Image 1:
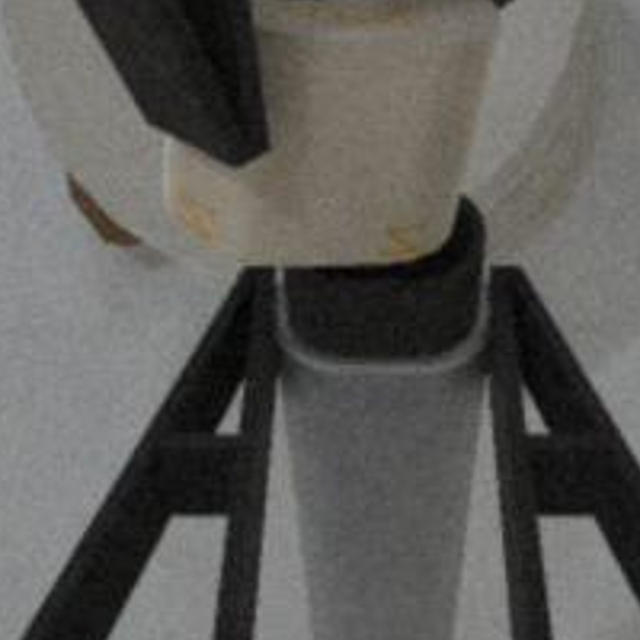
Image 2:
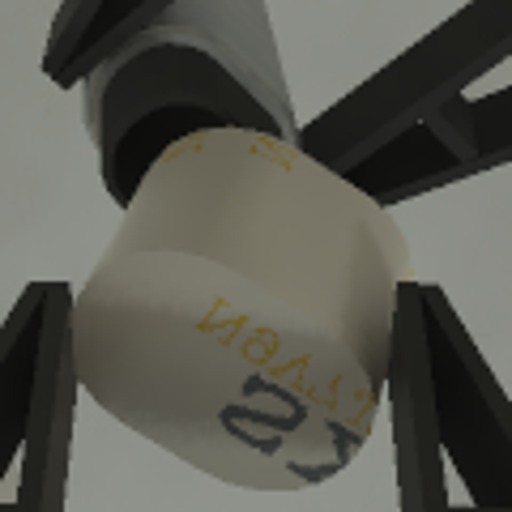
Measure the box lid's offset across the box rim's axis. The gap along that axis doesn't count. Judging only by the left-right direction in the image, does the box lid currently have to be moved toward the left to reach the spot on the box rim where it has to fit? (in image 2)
Yes
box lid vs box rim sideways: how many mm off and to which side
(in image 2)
5.2 mm, right
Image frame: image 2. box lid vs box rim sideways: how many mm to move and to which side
5.2 mm, left
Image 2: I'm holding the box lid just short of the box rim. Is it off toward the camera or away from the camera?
It's off away from the camera.
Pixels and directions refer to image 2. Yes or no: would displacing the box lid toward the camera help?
Yes
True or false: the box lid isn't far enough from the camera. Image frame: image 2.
False
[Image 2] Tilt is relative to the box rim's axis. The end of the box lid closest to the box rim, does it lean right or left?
It leans right.
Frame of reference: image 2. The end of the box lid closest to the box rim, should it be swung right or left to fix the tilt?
It should be swung left.
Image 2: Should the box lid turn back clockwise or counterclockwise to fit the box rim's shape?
clockwise
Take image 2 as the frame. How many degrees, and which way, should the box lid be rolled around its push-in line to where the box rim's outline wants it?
18° clockwise.
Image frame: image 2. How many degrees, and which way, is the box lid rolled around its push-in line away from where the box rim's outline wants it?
18° counterclockwise.
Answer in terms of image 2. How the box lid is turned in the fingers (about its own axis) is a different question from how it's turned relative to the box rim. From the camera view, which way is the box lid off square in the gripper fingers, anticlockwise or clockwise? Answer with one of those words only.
clockwise
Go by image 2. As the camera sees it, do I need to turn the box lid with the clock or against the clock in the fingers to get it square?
against
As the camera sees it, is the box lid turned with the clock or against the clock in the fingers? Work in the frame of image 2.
with
